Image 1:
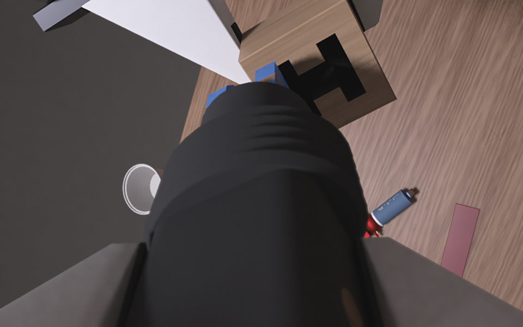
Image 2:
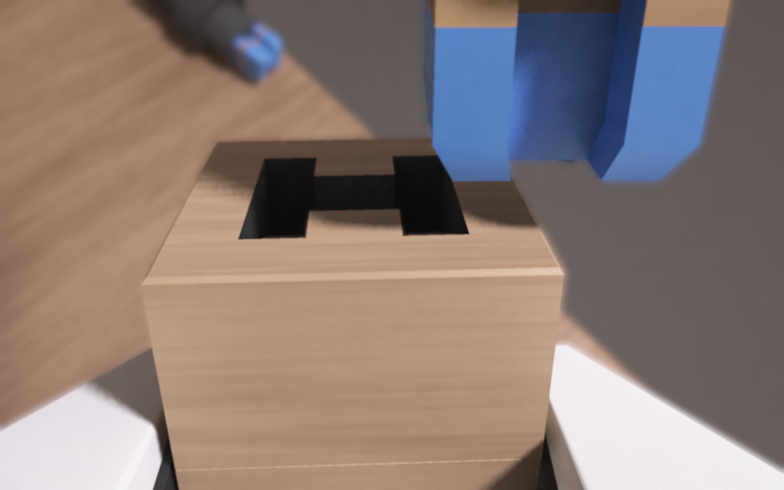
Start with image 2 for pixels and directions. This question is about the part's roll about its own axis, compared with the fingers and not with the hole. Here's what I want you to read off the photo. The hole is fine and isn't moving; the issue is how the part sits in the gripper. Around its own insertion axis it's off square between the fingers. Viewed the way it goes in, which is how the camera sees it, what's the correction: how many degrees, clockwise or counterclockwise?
27 degrees clockwise
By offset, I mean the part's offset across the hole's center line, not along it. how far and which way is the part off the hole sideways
15.7 mm right
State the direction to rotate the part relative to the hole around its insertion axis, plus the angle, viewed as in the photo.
counterclockwise, 3°
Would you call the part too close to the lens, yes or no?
Yes
